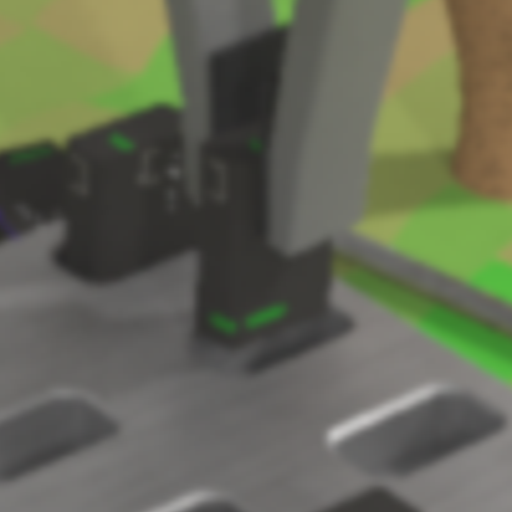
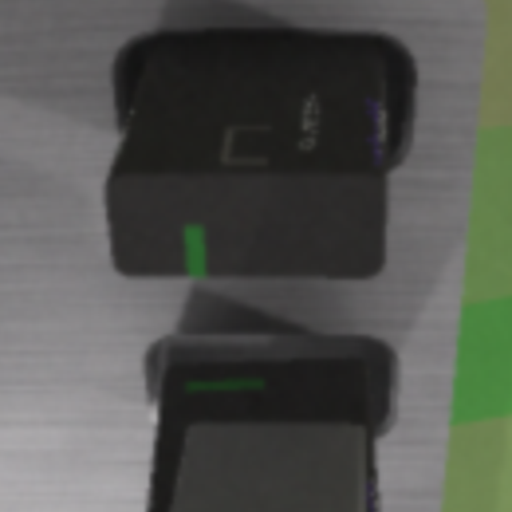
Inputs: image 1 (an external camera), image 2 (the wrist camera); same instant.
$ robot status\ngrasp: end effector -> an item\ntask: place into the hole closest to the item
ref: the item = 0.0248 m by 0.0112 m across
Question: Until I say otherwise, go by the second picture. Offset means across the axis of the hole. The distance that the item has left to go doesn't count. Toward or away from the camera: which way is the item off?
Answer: Toward the camera
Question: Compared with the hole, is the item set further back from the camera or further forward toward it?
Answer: Further forward
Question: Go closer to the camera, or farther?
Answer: Farther.
